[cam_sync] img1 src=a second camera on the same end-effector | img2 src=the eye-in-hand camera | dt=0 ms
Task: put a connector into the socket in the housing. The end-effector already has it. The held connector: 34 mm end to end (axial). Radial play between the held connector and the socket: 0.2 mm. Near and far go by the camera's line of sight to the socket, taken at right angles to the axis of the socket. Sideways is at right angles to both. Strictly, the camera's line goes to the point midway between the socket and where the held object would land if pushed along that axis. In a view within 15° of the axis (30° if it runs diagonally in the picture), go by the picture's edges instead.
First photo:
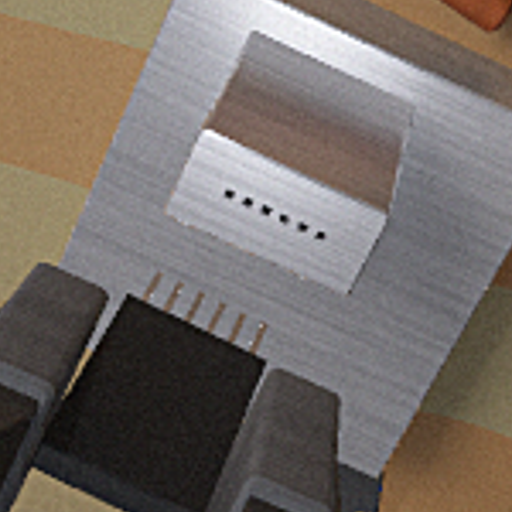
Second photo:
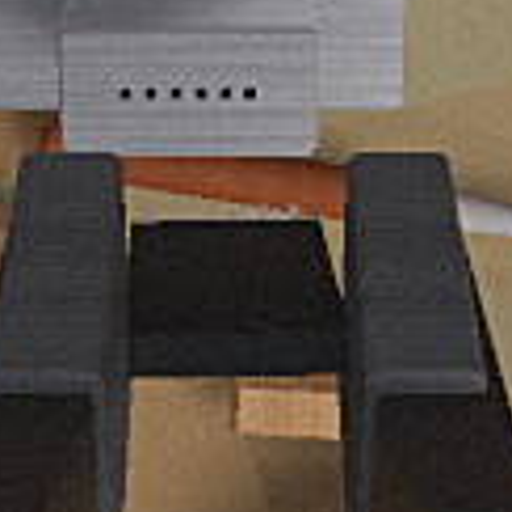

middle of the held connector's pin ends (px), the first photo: (211, 300)
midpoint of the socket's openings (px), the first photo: (275, 215)
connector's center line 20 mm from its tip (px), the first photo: (158, 406)
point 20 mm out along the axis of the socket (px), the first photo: (245, 296)
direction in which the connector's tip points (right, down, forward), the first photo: [0.17, -0.40, 0.90]
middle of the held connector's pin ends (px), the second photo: (221, 210)
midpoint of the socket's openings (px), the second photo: (187, 93)
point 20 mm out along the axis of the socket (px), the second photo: (182, 155)
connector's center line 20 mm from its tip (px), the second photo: (231, 290)
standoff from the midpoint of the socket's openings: 27.6 mm
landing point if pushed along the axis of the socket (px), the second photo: (223, 117)
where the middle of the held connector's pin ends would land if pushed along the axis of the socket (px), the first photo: (257, 187)
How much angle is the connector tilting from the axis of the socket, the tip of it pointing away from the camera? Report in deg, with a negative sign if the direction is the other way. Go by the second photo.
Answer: 2
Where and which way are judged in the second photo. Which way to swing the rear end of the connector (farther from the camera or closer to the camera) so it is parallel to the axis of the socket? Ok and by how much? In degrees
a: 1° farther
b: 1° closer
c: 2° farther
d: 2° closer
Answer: c
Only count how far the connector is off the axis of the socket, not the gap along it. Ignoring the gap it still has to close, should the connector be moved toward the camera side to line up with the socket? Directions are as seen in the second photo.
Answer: Yes
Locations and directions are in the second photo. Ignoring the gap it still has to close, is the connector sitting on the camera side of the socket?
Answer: No
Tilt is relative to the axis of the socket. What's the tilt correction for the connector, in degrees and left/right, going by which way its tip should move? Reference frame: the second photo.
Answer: 3° right
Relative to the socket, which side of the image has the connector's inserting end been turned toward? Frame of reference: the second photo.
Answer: Left
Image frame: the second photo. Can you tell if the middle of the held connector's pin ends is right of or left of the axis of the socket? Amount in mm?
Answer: 3.7 mm right
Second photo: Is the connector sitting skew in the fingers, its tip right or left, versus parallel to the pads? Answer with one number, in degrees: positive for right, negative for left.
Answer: -3
